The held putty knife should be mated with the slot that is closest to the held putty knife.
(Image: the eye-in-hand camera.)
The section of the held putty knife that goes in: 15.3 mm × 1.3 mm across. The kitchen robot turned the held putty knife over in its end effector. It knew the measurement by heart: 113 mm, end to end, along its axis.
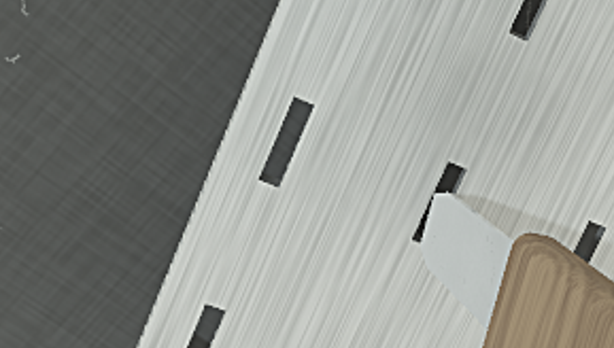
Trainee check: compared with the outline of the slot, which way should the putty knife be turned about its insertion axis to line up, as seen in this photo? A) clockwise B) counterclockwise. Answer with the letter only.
A
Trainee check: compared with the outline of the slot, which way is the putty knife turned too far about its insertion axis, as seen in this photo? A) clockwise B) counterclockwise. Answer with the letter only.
B
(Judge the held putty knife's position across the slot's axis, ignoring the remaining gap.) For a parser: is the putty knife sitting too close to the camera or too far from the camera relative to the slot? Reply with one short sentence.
It is too far from the camera.
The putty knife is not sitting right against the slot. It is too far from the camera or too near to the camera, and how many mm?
Too far from the camera, by 2 mm.
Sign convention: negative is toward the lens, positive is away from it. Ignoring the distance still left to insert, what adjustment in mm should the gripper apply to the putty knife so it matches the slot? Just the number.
-2
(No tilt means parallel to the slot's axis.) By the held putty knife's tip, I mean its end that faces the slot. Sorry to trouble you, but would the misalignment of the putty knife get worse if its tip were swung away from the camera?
Yes
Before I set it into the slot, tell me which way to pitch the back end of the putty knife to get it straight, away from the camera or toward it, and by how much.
Away from the camera by 3°
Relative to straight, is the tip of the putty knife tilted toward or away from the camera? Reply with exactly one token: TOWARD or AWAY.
AWAY
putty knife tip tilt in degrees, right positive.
-16
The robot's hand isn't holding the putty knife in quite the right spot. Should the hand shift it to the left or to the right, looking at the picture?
It should shift it to the right.
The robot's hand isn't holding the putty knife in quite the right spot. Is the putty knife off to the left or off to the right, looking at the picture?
It's off to the left.
